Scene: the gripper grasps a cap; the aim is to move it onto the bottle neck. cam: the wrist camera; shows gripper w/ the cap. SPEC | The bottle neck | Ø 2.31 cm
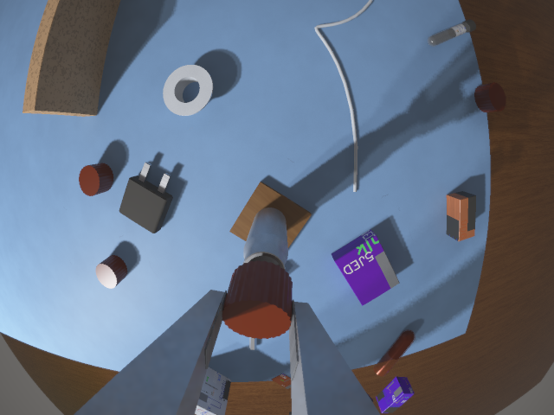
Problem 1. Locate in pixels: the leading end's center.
(261, 283)

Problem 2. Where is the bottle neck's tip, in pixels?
(263, 271)

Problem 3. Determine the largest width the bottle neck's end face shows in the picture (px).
42 px

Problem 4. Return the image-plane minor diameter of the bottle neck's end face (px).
36 px

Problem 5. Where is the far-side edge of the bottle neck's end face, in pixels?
(261, 289)

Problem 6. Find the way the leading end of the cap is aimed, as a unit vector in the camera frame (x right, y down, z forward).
[0.06, -0.49, 0.87]

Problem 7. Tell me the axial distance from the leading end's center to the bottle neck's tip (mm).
11 mm

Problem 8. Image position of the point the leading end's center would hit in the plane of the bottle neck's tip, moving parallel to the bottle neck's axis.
(263, 271)

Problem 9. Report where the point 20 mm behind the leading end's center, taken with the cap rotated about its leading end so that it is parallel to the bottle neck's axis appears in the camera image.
(258, 307)

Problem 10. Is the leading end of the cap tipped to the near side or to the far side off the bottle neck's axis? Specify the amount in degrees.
near side, 16.1 degrees

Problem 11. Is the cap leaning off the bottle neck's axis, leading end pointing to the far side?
no
